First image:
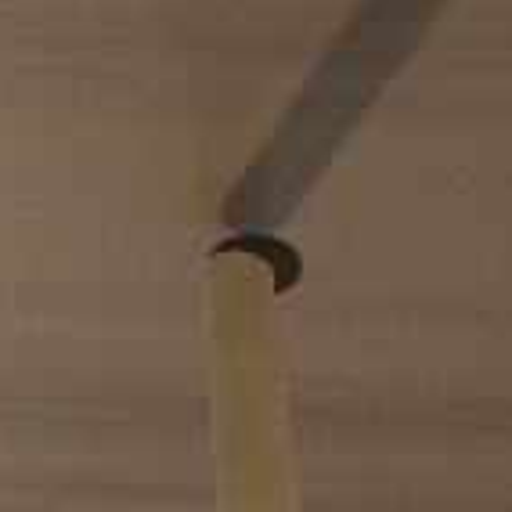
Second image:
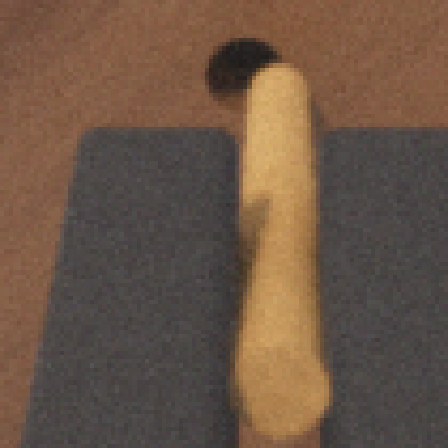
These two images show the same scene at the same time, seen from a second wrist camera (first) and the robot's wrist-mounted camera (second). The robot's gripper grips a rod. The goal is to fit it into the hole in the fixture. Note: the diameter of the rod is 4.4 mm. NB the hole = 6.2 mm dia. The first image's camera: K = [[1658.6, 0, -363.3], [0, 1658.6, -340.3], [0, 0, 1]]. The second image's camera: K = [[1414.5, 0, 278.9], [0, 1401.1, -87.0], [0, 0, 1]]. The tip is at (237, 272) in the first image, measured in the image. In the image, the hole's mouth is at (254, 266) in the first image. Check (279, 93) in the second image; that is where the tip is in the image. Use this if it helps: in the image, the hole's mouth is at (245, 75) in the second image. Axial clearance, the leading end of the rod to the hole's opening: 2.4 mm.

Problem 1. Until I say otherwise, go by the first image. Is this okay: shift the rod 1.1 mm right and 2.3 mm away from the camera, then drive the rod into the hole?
No. Swing the rod's tail end 3.6° right and 3.9° toward the camera, pivoting on its tip. Then make that move, and guide it straight in.
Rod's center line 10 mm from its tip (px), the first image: (250, 412)
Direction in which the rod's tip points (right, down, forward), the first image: [0.21, -0.56, 0.80]
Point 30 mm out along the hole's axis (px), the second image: (242, 272)
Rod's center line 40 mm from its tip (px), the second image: (279, 342)
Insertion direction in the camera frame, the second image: [-0.02, -0.26, 0.97]
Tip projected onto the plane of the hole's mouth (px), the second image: (278, 81)
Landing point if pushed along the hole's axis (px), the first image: (232, 243)
